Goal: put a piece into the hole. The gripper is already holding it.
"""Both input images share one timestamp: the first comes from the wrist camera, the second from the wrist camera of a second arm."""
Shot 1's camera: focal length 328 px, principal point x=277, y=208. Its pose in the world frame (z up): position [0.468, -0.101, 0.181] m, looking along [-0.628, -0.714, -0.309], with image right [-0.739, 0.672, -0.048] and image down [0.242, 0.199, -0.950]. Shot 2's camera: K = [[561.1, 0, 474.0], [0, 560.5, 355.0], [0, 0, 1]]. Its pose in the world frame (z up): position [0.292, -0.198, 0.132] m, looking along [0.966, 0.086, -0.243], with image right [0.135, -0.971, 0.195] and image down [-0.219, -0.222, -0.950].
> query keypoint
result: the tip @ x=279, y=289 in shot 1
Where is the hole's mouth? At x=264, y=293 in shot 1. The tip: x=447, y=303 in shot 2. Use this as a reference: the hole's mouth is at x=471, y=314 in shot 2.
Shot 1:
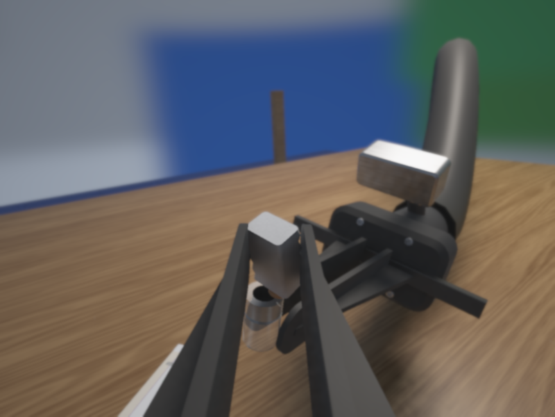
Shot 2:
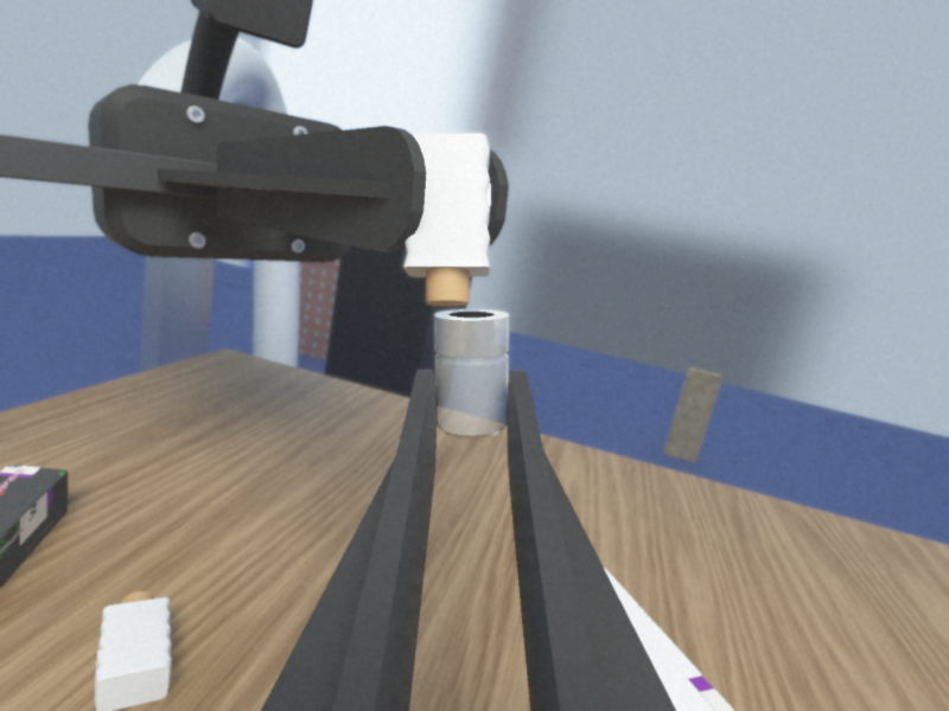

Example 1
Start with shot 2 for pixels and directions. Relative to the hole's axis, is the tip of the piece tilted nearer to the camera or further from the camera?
Nearer
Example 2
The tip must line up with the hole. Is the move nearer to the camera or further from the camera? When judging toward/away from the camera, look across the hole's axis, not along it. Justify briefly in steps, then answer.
Shot 2: tip at x=447, y=303, hole at x=471, y=314
Shot 1: tip at x=279, y=289, hole at x=264, y=293
Let g be the gap along the axis, d the offset away from shot 2's camera, and s the offset to the right in shot 2
s ≈ -4.6 mm
In shot 2 it looks 2.1 mm out along the axis: 0.99 g + 0.15 d = 2.1
In shot 1 it looks 1.7 mm out along the axis: 0.76 g - 0.52 d + 0.4 s = 1.7
Solving: g = 2.6 mm, d = -3.0 mm
So: Further
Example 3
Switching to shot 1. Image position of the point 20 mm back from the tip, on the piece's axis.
x=274, y=251
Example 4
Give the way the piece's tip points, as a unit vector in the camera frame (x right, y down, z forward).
[0.09, 0.78, 0.62]
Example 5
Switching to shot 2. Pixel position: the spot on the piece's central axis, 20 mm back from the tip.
x=448, y=200
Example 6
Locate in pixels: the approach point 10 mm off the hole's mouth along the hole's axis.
x=471, y=263
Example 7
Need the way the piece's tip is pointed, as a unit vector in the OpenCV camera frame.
[0.00, 1.00, -0.05]
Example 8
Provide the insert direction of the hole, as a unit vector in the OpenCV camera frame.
[0.00, 0.98, 0.22]
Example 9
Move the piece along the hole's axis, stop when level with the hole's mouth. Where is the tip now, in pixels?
x=447, y=316
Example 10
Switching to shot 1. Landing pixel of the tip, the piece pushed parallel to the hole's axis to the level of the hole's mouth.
x=279, y=295
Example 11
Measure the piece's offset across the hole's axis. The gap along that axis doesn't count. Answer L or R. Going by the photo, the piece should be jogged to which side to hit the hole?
L
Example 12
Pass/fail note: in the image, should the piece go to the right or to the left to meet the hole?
To the left
